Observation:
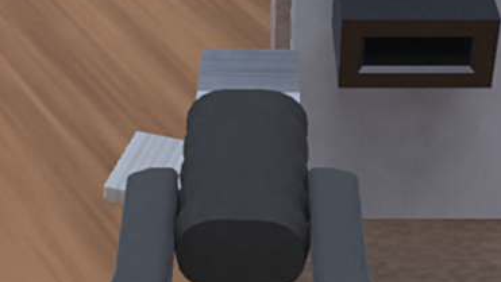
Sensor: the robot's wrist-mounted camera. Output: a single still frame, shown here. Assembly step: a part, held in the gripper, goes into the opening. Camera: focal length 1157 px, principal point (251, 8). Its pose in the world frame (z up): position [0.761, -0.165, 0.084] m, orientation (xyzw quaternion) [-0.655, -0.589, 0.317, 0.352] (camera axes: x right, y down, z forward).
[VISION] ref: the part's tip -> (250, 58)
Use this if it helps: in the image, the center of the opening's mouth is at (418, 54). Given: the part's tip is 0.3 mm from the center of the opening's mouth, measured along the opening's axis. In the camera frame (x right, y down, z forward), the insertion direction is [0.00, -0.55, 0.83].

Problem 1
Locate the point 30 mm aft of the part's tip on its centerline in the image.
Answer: (243, 199)
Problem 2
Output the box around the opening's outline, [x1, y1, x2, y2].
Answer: [363, 40, 473, 68]
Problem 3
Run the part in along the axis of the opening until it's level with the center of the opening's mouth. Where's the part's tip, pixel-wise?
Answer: (250, 56)
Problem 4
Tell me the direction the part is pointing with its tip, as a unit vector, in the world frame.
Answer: [-0.99, 0.13, 0.00]
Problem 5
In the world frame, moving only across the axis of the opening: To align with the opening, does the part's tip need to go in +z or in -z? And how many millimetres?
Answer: +z, 0.4 mm
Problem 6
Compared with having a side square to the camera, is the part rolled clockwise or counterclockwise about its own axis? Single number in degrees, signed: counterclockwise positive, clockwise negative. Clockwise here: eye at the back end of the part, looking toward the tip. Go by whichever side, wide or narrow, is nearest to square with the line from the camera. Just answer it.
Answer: 2
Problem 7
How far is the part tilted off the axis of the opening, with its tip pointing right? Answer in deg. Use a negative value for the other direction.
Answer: 2
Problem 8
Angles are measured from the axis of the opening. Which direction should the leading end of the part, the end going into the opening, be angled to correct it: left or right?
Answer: left
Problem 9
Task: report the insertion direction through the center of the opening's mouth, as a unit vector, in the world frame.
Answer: [-0.99, 0.11, 0.00]
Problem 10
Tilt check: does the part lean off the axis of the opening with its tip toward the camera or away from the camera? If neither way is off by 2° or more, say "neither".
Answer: neither
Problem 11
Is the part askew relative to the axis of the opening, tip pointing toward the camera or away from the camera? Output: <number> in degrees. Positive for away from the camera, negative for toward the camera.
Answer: 0
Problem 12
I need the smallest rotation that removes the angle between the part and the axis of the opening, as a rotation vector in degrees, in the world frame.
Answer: [0, 0, 2]
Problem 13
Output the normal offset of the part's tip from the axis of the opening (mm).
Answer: 24.3 mm
